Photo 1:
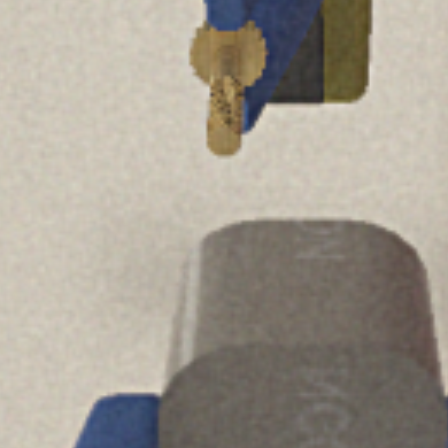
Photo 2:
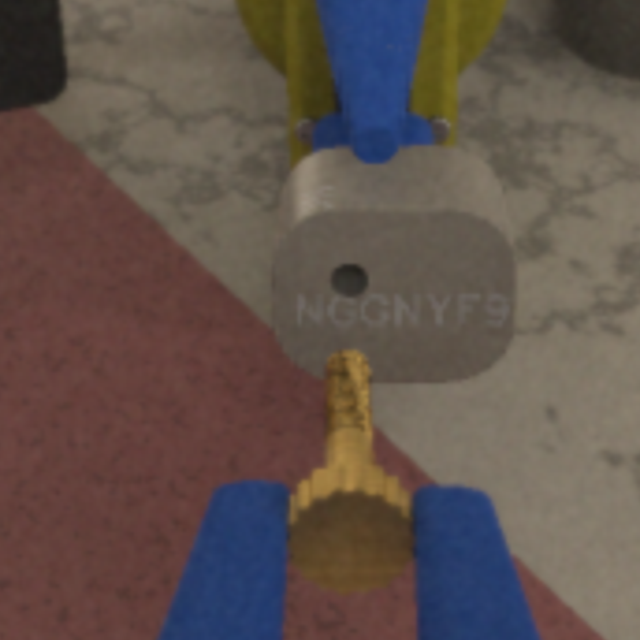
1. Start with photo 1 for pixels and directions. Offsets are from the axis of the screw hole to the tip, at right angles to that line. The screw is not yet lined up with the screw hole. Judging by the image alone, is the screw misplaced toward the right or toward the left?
Toward the left

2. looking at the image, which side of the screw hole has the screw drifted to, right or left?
left

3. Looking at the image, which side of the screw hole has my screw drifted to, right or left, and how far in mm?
Left, 6 mm

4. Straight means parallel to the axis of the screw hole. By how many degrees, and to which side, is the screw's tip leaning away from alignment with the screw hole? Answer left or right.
2 degrees, right

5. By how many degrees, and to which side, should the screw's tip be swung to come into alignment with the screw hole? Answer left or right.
2 degrees, left

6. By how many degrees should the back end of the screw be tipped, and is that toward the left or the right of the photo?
2°, toward the right.

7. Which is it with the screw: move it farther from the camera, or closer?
Move it closer to the camera, 1 mm.
